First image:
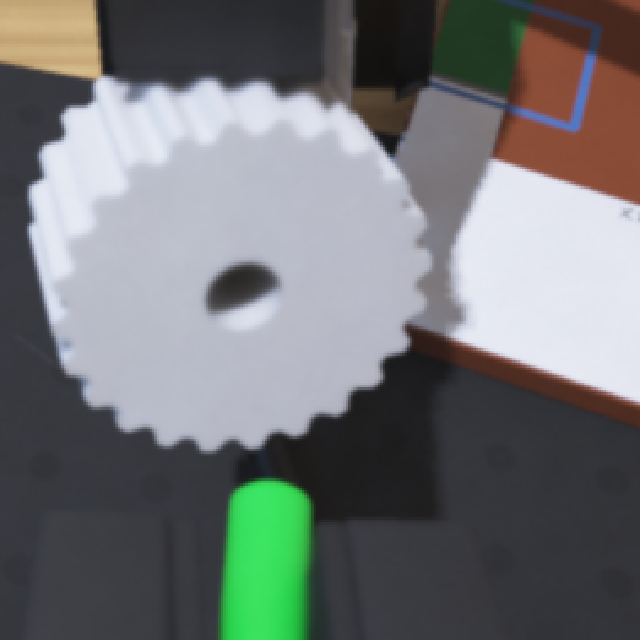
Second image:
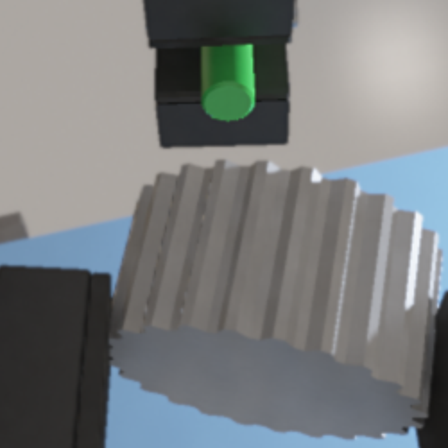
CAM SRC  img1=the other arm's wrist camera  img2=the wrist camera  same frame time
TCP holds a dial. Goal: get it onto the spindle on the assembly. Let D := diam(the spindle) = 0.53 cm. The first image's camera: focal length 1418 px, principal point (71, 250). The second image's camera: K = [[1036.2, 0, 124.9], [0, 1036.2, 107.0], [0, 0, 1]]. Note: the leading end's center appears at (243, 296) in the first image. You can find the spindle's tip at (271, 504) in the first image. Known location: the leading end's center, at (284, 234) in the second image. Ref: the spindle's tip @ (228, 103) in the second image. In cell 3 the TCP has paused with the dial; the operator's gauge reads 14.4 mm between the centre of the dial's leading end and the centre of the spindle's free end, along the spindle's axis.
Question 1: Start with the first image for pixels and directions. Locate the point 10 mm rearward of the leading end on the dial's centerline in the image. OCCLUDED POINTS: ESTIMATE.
(212, 228)

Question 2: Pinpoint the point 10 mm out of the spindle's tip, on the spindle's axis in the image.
(277, 392)

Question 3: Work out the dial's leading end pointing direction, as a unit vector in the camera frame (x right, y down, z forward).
[0.13, 0.49, -0.86]

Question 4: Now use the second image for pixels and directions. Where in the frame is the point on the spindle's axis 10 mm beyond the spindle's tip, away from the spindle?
(230, 176)

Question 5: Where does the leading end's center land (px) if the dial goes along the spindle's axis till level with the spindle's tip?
(276, 124)

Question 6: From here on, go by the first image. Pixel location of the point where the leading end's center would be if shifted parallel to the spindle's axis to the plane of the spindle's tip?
(229, 451)

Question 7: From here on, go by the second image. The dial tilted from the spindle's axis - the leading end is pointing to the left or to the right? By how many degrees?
13° right

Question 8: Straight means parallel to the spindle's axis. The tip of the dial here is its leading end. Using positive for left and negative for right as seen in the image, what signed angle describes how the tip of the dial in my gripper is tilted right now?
-13°

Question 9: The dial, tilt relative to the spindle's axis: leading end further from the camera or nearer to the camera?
Nearer

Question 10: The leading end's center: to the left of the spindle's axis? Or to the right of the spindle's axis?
Right

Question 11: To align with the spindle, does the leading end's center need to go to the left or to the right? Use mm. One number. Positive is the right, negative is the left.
-4.7

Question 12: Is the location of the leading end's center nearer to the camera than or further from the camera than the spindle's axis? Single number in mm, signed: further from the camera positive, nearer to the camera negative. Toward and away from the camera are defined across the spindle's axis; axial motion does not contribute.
+3.3

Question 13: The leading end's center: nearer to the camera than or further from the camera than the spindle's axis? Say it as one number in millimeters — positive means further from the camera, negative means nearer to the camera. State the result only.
+3.3

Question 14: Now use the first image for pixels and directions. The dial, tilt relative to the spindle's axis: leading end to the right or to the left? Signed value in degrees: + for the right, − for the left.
+17

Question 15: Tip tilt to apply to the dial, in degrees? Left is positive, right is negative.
+17°

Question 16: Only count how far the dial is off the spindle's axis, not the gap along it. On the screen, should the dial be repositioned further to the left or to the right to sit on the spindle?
It should be repositioned further to the right.

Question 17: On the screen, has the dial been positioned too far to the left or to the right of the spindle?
It has been positioned too far to the left.
